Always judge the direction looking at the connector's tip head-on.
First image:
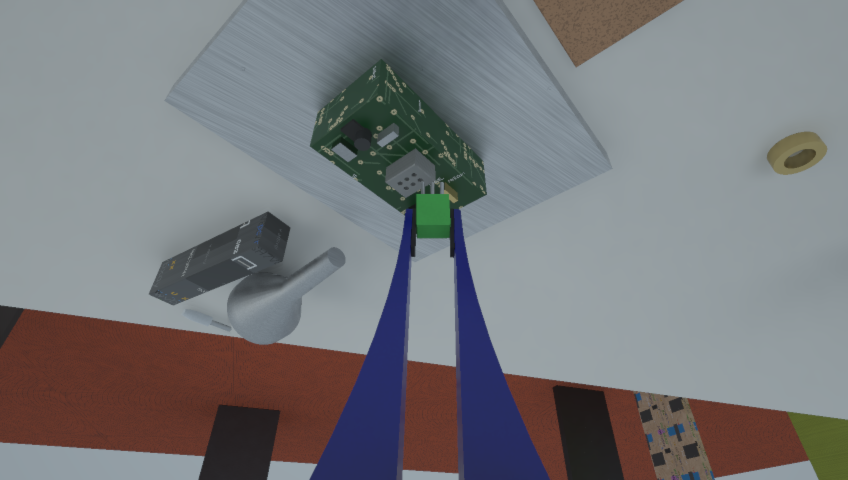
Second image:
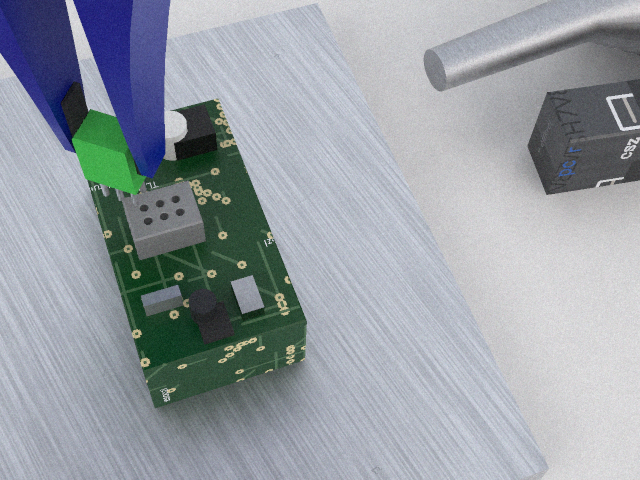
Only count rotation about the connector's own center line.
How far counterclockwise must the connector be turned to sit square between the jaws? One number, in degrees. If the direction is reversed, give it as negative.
0

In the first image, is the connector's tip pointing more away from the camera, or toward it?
Away

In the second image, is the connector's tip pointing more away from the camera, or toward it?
Away
